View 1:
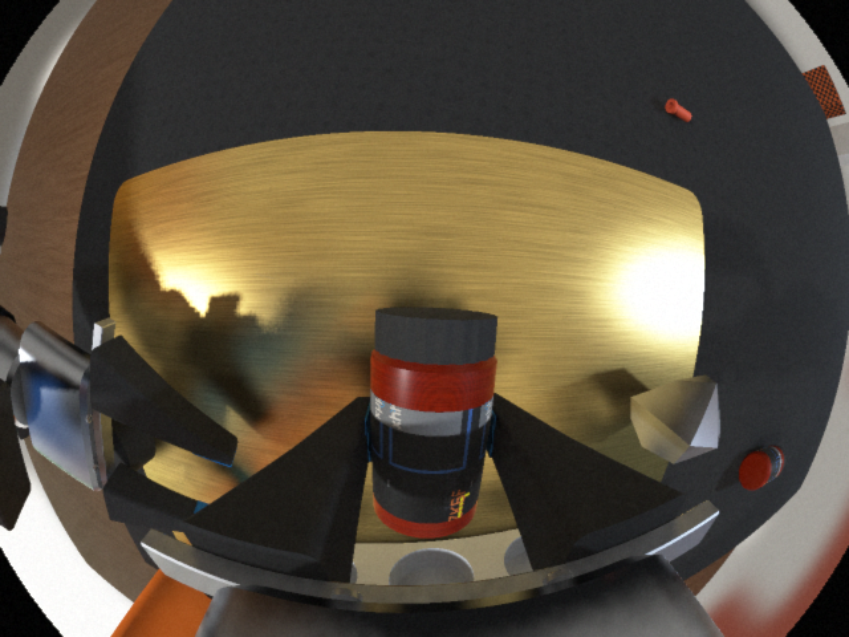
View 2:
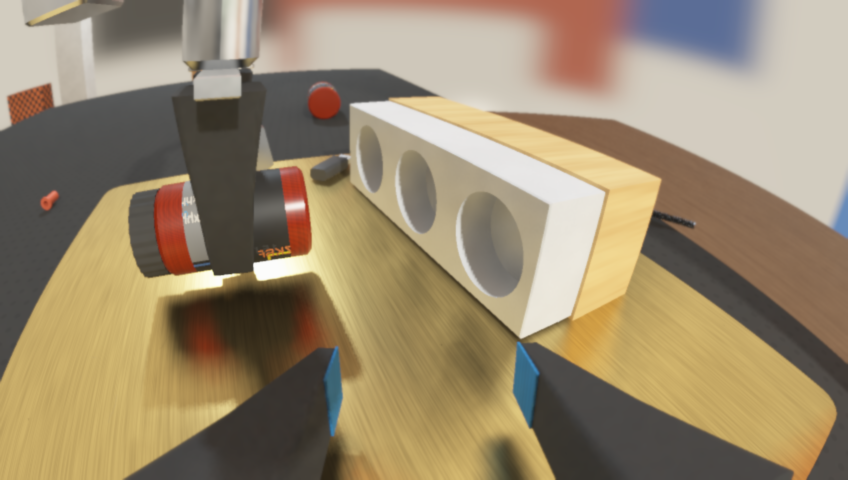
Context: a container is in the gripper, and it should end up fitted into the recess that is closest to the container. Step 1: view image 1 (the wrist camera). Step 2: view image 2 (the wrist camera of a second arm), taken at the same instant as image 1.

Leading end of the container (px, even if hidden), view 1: [424, 505]
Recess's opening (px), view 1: [431, 577]
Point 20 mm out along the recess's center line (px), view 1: [428, 556]
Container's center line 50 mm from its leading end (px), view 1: [432, 395]
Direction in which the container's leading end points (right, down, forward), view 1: [-0.05, 0.99, 0.11]
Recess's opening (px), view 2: [414, 192]
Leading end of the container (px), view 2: [305, 209]
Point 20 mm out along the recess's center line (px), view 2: [378, 198]
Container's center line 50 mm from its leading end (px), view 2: [199, 225]
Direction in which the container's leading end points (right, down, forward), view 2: [0.92, -0.15, 0.36]
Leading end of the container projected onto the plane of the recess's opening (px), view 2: [413, 191]
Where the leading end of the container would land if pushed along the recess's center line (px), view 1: [432, 578]

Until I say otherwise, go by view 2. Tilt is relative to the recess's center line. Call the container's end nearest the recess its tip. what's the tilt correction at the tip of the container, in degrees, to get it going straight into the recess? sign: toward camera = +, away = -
-6.4°

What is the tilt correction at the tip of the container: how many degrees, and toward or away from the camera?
6.4° away from the camera

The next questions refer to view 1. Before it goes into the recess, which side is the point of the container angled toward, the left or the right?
It's angled toward the left.
